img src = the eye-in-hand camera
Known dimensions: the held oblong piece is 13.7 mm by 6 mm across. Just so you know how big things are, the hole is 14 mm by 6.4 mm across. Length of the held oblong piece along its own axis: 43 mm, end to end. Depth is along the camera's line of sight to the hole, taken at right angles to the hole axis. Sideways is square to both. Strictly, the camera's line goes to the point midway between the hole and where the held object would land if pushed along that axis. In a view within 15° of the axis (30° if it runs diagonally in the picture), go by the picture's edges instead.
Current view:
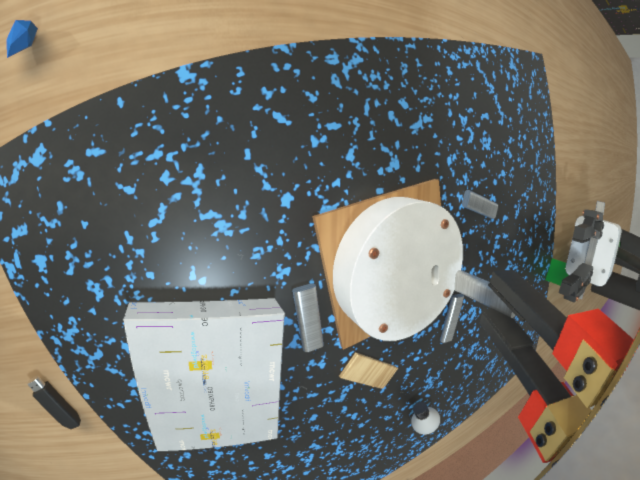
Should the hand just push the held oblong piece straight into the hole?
No. Twist the held oblong piece 7 deg anticlockwise, as seen from its back end. Shift the held oblong piece 3 mm toward the bottom of the picture and 4 mm nearer to the camera. Then push it straight in.
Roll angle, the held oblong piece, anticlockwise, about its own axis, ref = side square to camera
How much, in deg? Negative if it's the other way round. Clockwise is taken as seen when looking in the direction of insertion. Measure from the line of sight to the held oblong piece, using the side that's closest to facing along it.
31
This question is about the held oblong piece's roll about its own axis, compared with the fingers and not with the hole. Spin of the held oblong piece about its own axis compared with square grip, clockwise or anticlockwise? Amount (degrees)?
Anticlockwise, 3 deg
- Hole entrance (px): (435, 275)
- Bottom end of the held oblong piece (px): (458, 280)
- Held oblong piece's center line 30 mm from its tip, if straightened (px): (496, 298)
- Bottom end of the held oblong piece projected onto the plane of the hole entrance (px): (440, 272)
